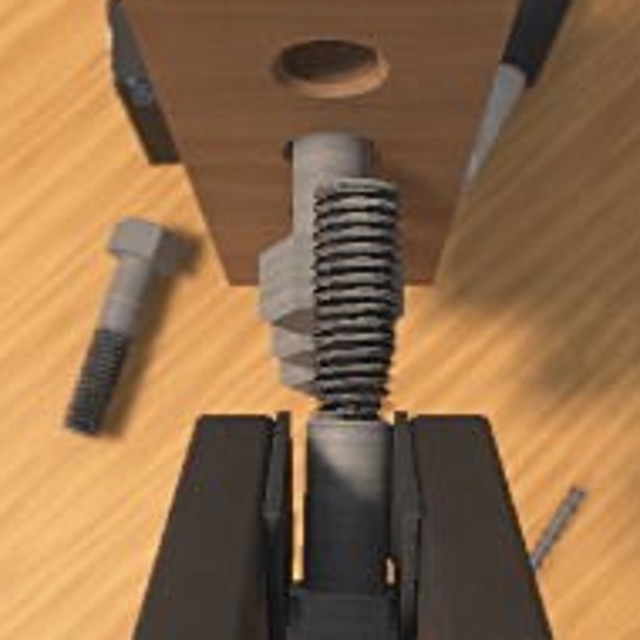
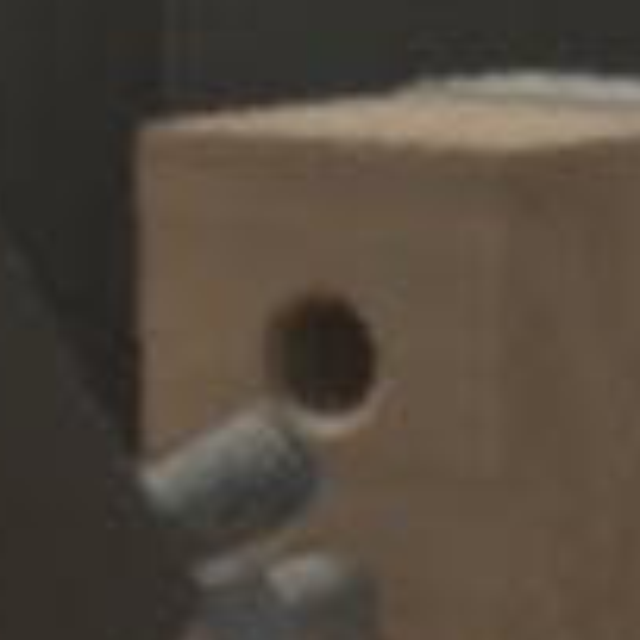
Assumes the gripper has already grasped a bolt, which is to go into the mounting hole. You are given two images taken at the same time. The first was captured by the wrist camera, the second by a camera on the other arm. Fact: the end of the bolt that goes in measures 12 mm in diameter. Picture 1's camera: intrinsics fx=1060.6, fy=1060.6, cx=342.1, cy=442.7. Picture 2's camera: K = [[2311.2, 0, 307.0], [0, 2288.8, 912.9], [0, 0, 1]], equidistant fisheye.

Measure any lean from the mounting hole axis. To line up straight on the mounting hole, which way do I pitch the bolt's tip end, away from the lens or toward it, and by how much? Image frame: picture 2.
Away from the lens, 4°
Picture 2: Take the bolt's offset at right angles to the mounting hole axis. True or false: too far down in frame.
True
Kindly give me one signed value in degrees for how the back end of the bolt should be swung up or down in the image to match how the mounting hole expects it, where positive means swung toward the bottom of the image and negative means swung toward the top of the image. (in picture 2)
-7°
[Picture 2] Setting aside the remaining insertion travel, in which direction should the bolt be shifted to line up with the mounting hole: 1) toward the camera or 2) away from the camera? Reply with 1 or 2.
2
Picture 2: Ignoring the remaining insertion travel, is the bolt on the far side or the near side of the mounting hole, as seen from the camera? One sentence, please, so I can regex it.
It is on the near side.
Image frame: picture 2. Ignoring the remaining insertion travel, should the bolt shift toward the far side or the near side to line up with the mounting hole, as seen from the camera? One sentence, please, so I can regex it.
It should shift toward the far side.
